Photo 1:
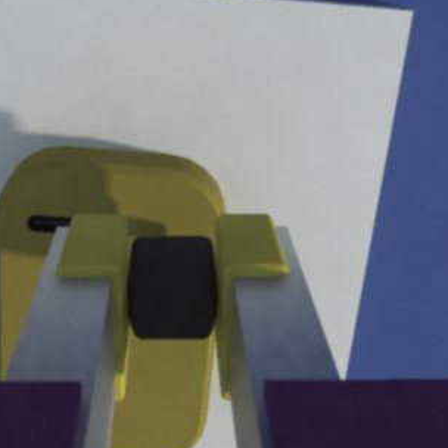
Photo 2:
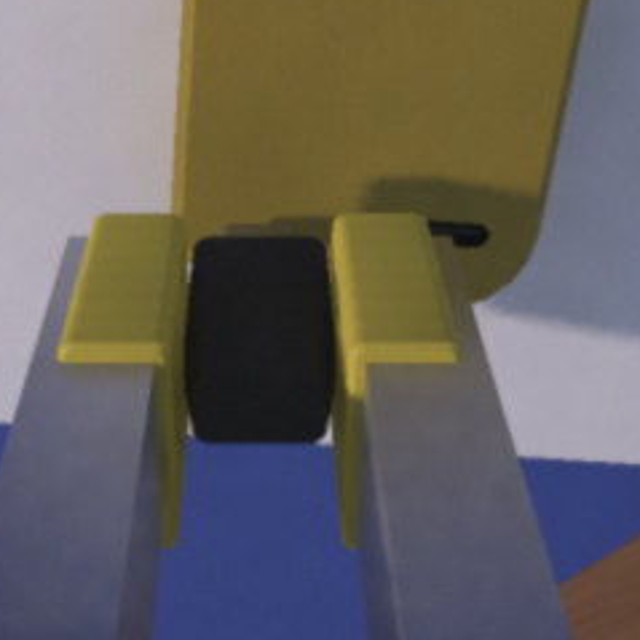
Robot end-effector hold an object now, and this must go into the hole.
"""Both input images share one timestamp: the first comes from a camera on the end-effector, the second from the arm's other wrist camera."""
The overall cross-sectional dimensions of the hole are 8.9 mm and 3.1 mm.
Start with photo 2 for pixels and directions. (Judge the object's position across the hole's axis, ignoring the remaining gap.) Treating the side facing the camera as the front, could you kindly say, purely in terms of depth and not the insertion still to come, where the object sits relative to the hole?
In front of it
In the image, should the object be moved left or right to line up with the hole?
Right
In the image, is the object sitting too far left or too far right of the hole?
Left
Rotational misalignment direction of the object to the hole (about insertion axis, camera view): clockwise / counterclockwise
counterclockwise
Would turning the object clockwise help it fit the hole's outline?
Yes.
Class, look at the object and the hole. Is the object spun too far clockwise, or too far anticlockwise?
anticlockwise
